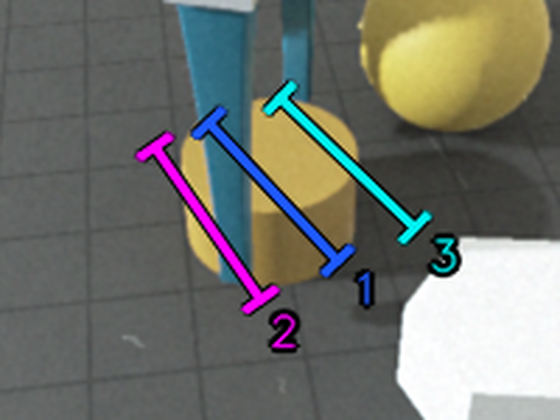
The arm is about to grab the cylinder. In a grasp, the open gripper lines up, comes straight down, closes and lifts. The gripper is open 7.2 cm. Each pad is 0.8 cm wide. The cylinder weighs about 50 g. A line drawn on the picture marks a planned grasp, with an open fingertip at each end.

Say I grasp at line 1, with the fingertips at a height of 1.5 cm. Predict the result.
It's held firmly, and lifts cleanly.
